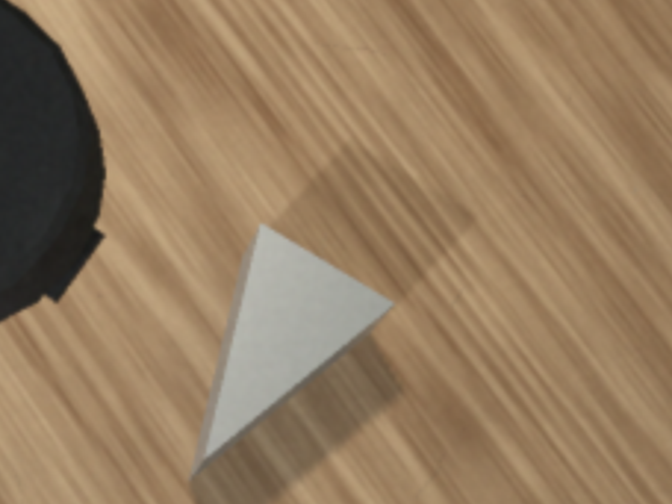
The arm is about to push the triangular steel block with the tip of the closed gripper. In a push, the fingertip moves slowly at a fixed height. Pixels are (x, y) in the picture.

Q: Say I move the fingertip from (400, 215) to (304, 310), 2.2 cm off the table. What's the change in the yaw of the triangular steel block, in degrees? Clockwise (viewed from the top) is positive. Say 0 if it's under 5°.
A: 0
